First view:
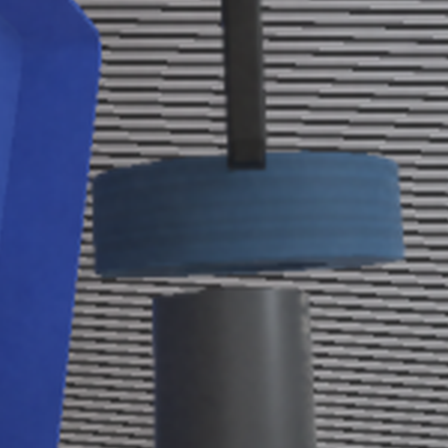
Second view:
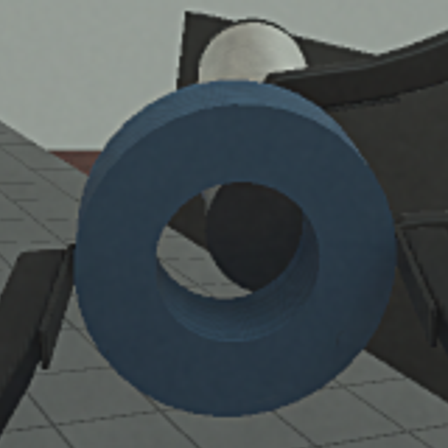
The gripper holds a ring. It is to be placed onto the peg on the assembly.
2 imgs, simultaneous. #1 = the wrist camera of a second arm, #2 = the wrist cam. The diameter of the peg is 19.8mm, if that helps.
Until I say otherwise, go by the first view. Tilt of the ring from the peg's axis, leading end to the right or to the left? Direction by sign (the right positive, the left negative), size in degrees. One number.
1

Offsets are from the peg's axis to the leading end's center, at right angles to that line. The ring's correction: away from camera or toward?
Toward the camera.

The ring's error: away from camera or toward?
Away from the camera.

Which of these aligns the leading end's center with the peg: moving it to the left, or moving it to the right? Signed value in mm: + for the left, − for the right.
3

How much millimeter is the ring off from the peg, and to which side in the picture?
3 mm to the right

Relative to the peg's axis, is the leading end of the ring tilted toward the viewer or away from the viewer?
Away

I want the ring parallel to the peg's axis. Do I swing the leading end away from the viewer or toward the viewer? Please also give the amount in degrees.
5° toward
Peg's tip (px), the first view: (230,297)
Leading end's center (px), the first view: (249,268)
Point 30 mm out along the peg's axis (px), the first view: (223,70)
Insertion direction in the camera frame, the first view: [0.03, 0.97, -0.26]
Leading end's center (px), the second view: (228,224)
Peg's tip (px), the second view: (274,228)
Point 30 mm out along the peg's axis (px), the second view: (289,326)
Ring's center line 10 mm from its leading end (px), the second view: (235,254)
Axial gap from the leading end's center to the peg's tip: 4 mm
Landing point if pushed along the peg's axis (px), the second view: (227,213)
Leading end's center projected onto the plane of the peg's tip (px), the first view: (250,302)

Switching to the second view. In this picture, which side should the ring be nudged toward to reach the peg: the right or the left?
It should be nudged toward the right.

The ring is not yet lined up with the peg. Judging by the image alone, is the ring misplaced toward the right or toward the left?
Toward the left
